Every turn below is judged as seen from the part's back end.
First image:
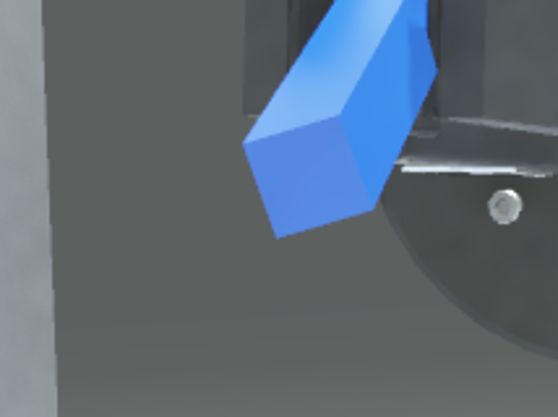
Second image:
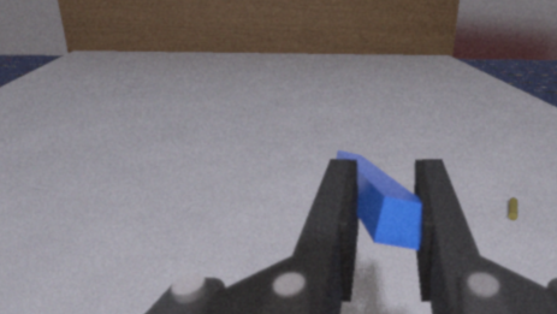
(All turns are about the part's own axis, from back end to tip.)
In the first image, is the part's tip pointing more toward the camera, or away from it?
toward

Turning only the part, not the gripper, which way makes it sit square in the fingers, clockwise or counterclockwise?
counterclockwise
